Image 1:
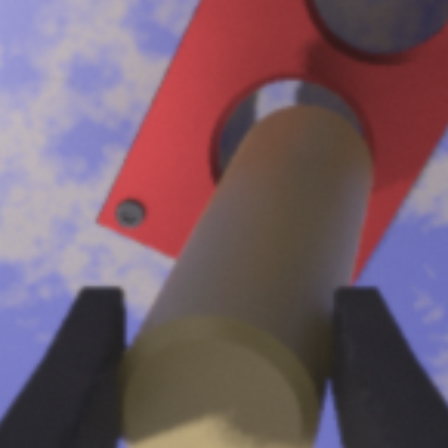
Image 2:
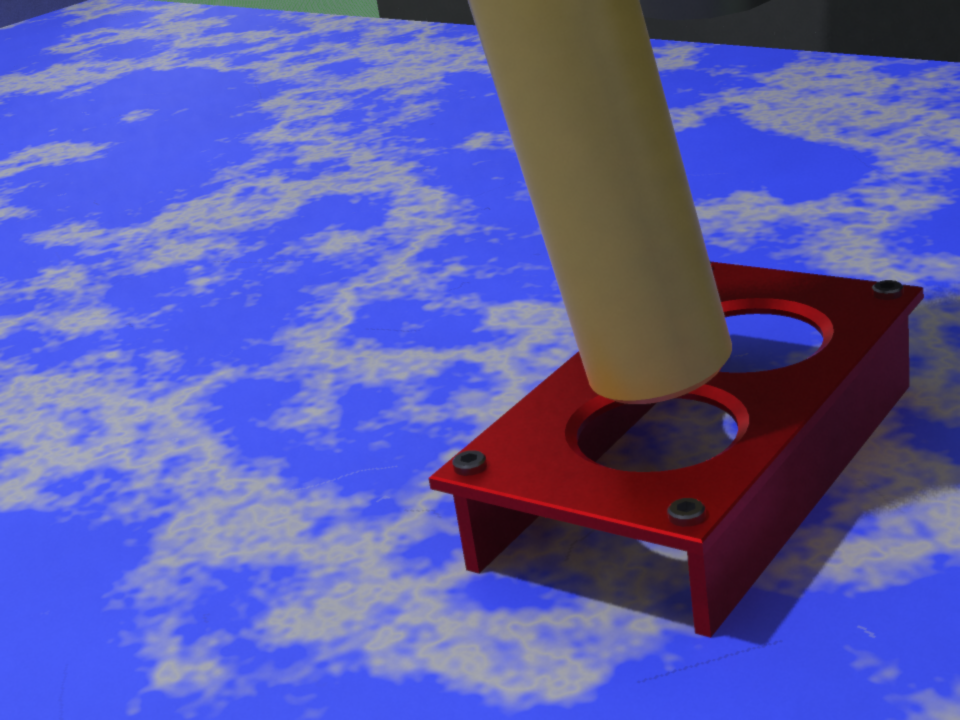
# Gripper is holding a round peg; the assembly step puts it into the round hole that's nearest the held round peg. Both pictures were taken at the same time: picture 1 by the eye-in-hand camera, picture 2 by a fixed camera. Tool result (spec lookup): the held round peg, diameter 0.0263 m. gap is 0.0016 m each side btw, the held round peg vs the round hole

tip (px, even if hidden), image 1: [304, 170]
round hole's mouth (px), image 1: [292, 156]
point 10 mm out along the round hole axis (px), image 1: [293, 173]
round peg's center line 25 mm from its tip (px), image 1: [287, 216]
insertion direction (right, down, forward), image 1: [0.00, -0.49, 0.87]
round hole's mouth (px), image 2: [656, 423]
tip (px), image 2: [662, 371]
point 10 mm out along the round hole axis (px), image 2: [650, 375]
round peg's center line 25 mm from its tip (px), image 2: [626, 247]
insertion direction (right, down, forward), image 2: [0.14, 0.89, 0.44]
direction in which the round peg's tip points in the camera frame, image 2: [0.30, 0.87, 0.40]
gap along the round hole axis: 10.2 mm
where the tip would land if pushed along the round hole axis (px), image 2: [667, 421]
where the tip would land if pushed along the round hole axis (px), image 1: [302, 153]
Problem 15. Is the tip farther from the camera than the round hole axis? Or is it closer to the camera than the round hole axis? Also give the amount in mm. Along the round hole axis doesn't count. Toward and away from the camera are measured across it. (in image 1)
0.4 mm closer
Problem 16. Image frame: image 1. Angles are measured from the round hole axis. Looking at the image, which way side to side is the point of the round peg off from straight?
Right
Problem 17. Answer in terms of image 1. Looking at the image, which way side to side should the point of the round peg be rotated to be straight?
Left
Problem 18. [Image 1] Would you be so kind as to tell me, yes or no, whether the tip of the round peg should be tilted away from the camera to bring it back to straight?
No
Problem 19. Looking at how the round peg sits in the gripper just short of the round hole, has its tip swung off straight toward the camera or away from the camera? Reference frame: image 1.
Its tip has swung 2° away from the camera.
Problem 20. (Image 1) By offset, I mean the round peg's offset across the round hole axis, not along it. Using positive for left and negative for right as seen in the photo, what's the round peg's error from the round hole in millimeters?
-2.2 mm
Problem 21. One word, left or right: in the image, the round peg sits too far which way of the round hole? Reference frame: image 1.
right
